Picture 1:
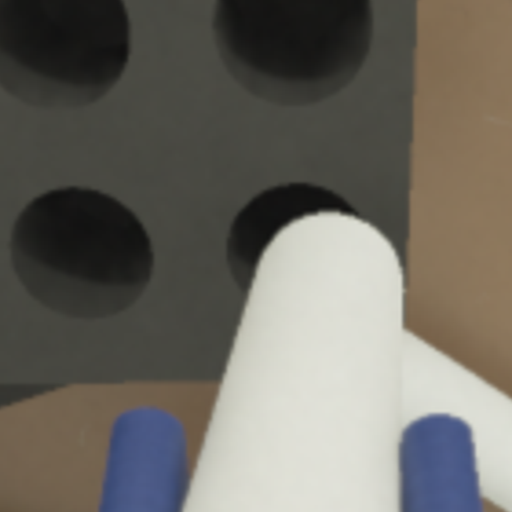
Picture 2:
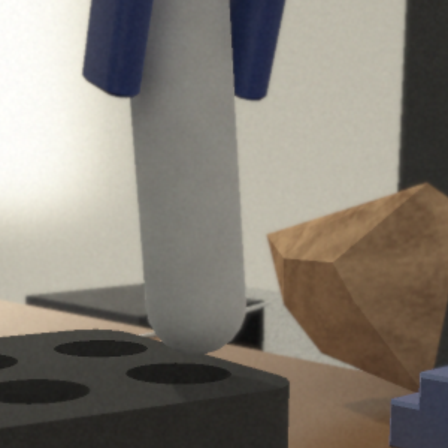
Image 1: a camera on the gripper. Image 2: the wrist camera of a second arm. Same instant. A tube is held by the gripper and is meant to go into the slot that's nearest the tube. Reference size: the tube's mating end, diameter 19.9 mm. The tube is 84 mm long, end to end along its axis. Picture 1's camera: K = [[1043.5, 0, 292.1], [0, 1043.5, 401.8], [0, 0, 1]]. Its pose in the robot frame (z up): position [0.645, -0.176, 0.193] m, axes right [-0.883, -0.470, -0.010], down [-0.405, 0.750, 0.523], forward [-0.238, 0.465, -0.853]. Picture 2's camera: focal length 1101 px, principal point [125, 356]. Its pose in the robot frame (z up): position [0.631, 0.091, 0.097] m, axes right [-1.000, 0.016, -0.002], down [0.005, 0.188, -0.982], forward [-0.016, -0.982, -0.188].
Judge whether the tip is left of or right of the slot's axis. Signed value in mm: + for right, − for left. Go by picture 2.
4.1
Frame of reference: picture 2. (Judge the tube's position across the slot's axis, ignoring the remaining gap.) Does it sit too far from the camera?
Yes.
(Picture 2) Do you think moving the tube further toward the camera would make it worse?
No
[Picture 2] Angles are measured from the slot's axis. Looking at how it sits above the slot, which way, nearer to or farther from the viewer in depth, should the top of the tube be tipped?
Away from the viewer
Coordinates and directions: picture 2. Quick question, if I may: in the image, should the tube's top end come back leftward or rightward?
It should come back 4° rightward.
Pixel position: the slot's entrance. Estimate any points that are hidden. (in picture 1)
[297, 251]
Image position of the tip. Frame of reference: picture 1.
[333, 259]
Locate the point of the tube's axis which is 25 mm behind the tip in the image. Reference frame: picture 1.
[320, 341]
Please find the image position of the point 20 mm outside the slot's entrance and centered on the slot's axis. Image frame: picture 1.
[297, 313]
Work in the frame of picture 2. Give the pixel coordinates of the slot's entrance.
[178, 373]
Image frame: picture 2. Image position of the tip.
[199, 352]
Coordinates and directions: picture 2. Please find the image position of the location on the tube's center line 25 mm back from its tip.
[190, 227]
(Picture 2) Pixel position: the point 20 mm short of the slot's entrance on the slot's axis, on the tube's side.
[179, 272]
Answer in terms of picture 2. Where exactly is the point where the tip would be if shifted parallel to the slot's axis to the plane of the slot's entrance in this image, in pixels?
[199, 370]
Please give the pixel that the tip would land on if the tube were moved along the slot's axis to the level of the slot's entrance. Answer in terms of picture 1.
[333, 249]
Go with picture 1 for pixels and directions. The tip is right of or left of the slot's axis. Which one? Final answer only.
Right
